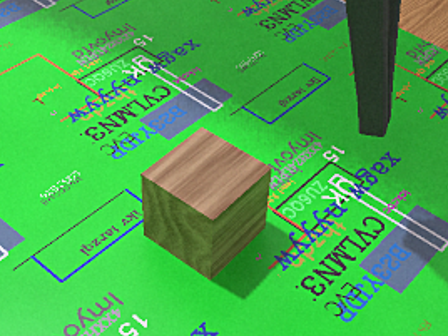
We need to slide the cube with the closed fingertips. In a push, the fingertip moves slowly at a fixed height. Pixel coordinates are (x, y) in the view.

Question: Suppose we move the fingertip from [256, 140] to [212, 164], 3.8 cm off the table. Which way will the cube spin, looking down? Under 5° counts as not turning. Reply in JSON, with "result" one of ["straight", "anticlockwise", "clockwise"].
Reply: {"result": "anticlockwise"}
